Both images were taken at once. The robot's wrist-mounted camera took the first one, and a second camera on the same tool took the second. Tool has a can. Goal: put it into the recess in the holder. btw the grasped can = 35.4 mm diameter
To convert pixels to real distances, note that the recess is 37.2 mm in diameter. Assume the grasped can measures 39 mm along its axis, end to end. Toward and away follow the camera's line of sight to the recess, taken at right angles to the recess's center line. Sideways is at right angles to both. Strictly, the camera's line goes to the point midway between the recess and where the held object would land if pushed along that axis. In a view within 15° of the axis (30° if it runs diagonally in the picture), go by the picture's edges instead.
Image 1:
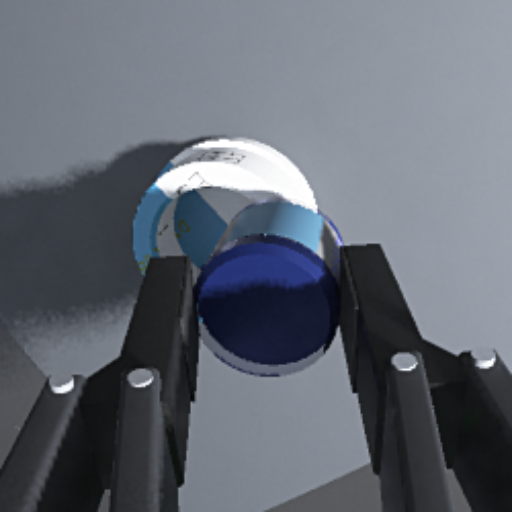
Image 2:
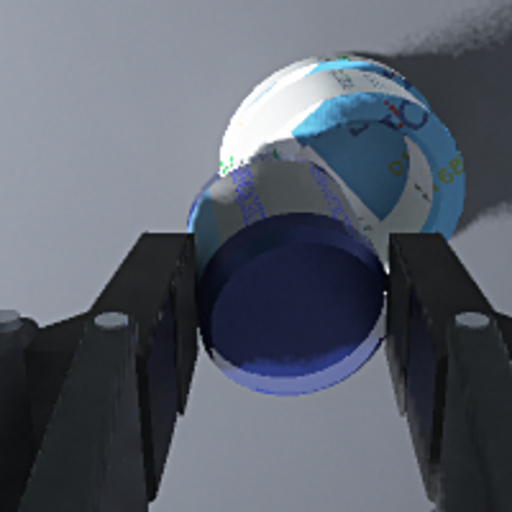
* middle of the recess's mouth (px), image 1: (213, 247)
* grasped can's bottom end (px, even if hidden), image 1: (283, 254)
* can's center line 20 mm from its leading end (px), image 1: (273, 283)
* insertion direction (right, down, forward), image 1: [0.21, -0.36, 0.91]
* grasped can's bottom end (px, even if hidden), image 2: (267, 226)
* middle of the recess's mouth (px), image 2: (358, 203)
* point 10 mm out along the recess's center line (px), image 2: (371, 222)
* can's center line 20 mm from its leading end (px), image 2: (282, 270)
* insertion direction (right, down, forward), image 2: [-0.21, -0.36, 0.91]
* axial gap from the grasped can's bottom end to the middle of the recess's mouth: 5.9 mm
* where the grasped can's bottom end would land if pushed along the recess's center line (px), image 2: (262, 214)
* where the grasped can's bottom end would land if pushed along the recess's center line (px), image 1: (286, 247)

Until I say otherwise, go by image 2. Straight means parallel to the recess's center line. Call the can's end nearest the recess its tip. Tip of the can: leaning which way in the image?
Right

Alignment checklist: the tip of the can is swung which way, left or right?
right
